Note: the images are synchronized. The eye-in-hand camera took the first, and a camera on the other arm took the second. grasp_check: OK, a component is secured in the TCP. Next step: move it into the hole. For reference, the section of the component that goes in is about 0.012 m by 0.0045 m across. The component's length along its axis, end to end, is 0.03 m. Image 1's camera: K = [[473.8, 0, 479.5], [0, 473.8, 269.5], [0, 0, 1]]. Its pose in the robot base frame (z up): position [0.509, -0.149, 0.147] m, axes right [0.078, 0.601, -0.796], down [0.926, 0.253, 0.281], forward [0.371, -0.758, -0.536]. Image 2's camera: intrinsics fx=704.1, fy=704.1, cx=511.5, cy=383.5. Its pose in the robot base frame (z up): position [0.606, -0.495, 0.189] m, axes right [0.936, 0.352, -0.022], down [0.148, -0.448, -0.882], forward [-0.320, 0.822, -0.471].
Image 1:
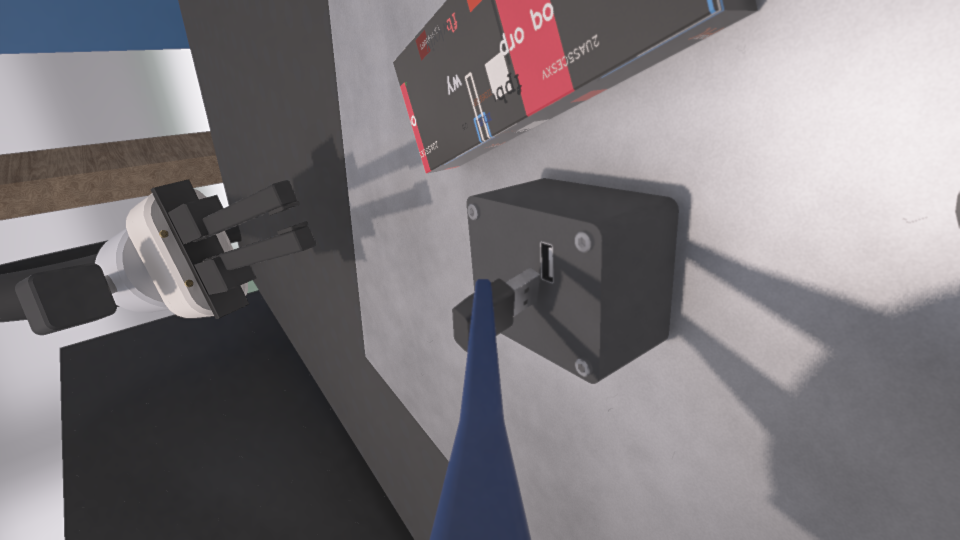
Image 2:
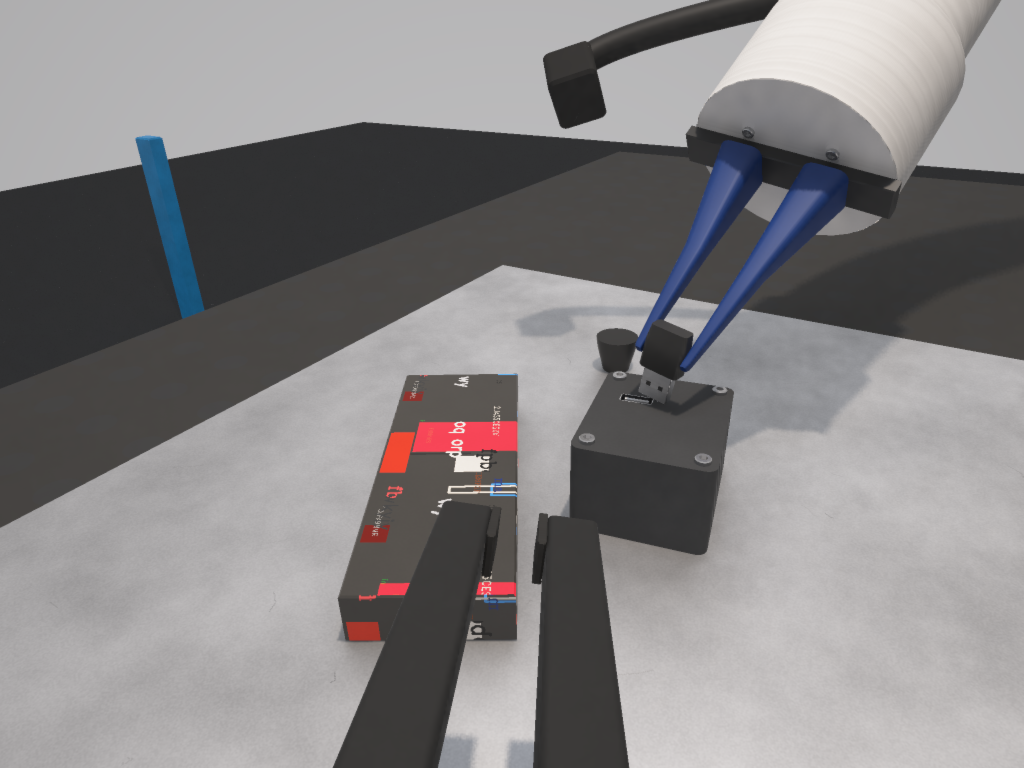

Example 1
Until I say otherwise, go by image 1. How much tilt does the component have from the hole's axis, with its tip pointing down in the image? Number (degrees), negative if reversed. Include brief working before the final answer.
Tip at (534, 284)
20 mm back along its center line: (486, 314)
If it were straight, that would be at (484, 304)
The difference has a component of 10.0 px down in the image
At about 3.38 px/mm, that's 10.0 / 3.38 = 3.0 mm
Its tail end leans asin(3.0 / 20) = 9° that way, so its tip points up in the image
So: -9

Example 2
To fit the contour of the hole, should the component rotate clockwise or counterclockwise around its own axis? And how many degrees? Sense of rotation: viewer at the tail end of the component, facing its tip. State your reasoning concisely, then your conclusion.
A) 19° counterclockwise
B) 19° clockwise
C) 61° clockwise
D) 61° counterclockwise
Across its tip, its midline runs from (529, 280) to (539, 288)
Matched to the hole, that would run from (529, 282) to (539, 286)
So it's rolled about 19° clockwise
So: A

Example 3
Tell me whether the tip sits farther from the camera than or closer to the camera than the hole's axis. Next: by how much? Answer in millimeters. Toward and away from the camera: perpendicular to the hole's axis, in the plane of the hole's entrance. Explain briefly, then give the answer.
Image 1: tip at (534, 284), hole at (546, 262)
Image 2: tip at (653, 396), hole at (636, 399)
Let g be the gap along the axis, d the offset away from image 1's camera, and s the offset downward in image 1
s ≈ 4.9 mm
In image 1 it looks 6.2 mm out along the axis: 0.76 g + 0.65 d - 0.01 s = 6.2
In image 2 it looks 1.6 mm out along the axis: 0.87 g - 0.46 d + 0.17 s = 1.6
Solving: g = 3.7 mm, d = 5.3 mm
So: farther, 5.3 mm

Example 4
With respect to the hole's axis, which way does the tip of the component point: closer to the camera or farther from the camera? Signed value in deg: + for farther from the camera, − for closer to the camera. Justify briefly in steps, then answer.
If it were straight, the component would be seen about 52° from end-on
It's seen about 57° from end-on
Its tail end leans 57 - 52 = 5° farther from the camera, so its tip points closer to the camera
So: -5

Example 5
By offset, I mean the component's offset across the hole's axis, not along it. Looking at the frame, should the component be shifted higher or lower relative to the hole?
Higher

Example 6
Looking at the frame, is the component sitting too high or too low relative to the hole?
Too low
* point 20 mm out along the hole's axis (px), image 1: (497, 281)
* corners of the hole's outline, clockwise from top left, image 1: (540, 242), (552, 245), (552, 282), (542, 278)
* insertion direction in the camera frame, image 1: [0.80, -0.28, 0.54]
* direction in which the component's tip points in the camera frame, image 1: [0.77, -0.43, 0.48]
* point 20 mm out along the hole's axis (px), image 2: (639, 354)
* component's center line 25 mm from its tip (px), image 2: (669, 340)
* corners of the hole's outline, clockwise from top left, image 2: (622, 394), (653, 398), (650, 404), (619, 399)
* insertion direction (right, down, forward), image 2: [0.02, 0.88, 0.47]
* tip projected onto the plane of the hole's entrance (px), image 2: (652, 404)
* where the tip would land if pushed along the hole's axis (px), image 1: (542, 281)

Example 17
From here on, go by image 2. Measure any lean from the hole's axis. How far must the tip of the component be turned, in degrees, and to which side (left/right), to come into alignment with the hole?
9 degrees, right
